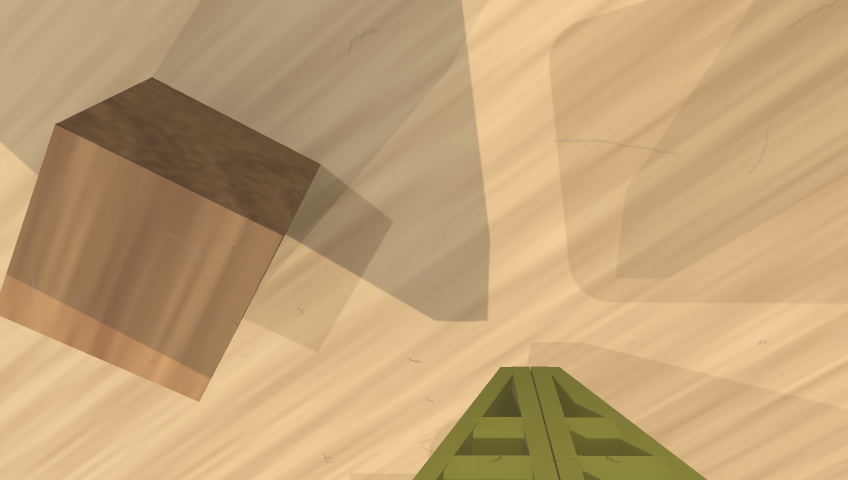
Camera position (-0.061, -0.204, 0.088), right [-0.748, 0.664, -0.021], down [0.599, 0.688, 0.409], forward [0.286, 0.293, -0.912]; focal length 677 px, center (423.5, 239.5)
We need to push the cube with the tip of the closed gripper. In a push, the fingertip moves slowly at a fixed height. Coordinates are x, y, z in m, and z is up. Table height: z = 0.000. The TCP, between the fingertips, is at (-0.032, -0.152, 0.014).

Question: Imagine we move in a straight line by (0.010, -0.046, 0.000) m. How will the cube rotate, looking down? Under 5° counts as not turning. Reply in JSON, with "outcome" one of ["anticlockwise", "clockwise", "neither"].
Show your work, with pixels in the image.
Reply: The push goes from (527, 408) to (221, 214).
In the image, it goes mostly left.
The center of mass is at (174, 230). Projected to the push's height, it's at (168, 237).
The push's line passes above the center of mass.
Pushing left, above the center of mass, turns it counterclockwise.
Answer: {"outcome": "anticlockwise"}
